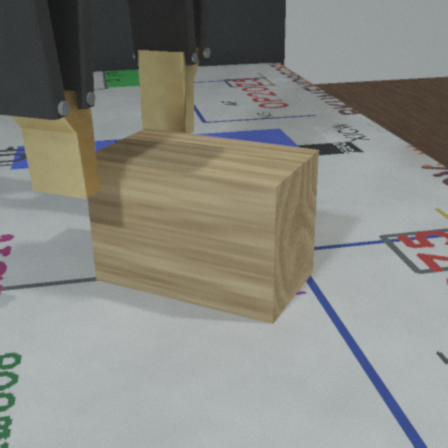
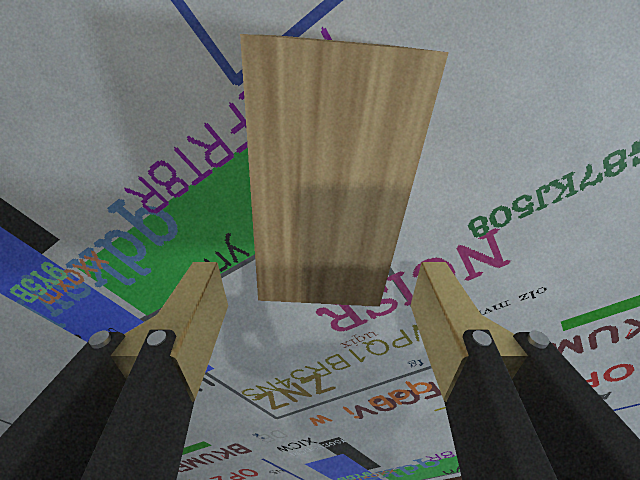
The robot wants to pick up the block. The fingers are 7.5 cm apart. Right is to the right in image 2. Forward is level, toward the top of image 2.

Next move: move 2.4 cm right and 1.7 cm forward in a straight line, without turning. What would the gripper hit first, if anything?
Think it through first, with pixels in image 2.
Path of the gripper's tip: (319, 285) to (386, 251)
Height above the table: 4.9 cm to 4.9 cm
After 1.9 cm, a finger hits the block at (259, 298).
Answer: The block
